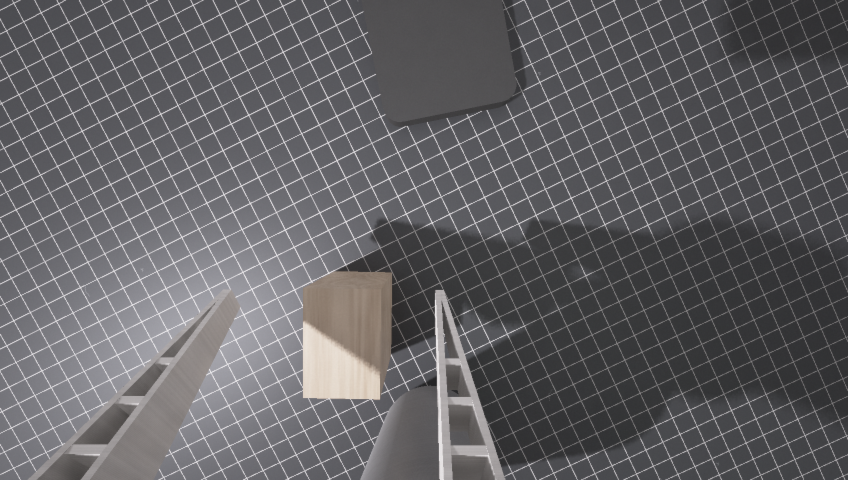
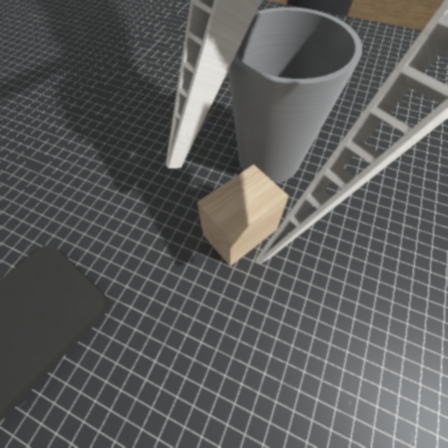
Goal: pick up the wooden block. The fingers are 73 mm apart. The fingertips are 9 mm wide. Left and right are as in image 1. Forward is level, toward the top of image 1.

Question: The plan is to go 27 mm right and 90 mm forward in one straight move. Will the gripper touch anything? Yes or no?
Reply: No
